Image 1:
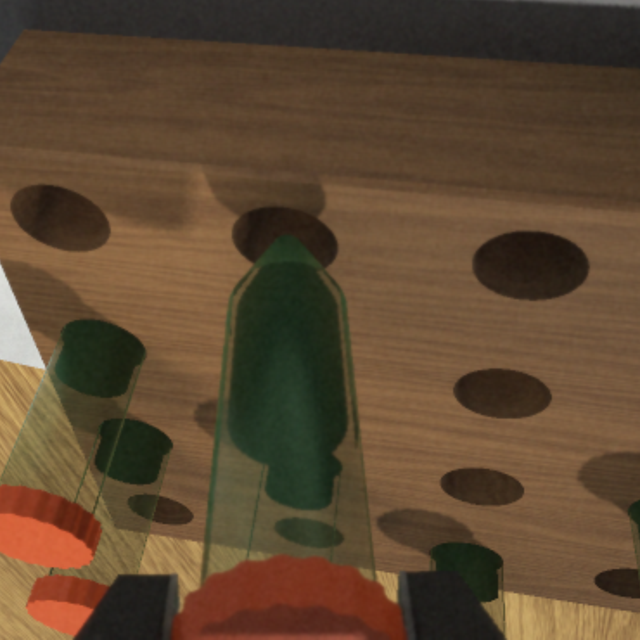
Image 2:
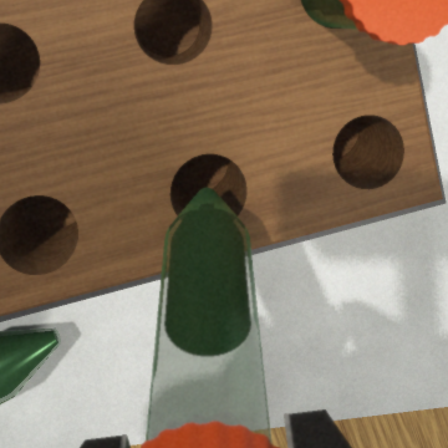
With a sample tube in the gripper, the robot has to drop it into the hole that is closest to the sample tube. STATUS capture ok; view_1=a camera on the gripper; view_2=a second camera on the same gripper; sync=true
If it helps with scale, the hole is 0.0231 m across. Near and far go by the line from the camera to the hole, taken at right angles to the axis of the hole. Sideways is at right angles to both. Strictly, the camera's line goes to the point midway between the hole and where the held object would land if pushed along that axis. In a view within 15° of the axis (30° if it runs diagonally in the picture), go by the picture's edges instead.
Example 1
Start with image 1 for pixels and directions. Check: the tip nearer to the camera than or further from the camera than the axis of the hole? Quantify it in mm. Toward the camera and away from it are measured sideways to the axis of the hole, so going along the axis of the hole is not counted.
Nearer, 1 mm
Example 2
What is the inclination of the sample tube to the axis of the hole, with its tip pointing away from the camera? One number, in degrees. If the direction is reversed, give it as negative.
19
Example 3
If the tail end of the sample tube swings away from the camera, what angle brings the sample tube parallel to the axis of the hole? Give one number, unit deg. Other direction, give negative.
19
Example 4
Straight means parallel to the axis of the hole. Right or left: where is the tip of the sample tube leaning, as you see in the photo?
left
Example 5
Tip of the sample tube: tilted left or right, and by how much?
Left by 7°
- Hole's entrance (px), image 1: (284, 242)
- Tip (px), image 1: (287, 245)
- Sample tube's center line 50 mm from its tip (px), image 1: (287, 444)
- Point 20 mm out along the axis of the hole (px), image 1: (267, 327)
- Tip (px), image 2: (207, 195)
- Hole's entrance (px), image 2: (208, 192)
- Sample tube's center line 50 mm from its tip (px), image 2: (207, 340)
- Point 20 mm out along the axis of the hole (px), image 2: (217, 215)
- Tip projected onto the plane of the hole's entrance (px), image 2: (206, 194)
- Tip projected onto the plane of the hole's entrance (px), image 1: (287, 241)
